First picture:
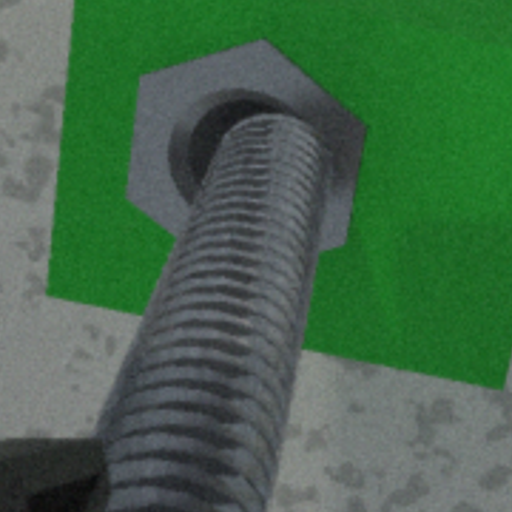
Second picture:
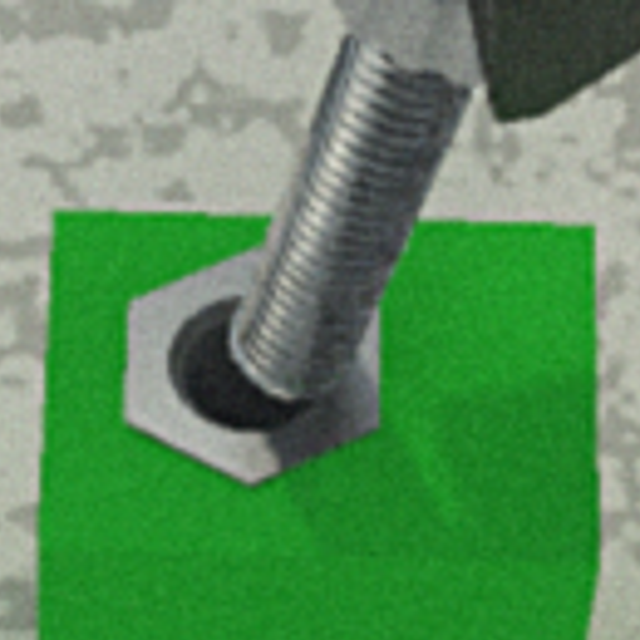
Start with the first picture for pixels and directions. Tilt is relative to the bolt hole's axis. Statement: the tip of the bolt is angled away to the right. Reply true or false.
false
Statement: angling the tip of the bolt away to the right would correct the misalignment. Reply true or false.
true
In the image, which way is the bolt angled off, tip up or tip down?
Tip up
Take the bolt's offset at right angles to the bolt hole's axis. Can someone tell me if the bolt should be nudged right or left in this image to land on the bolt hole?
It should be nudged left.
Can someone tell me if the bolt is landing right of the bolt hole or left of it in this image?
It's landing right of it.
